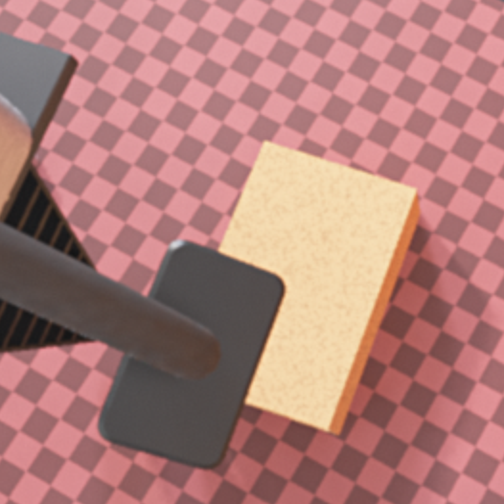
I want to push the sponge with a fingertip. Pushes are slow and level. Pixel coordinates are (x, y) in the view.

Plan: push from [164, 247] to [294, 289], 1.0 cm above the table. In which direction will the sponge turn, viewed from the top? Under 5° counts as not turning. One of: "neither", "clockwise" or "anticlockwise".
neither
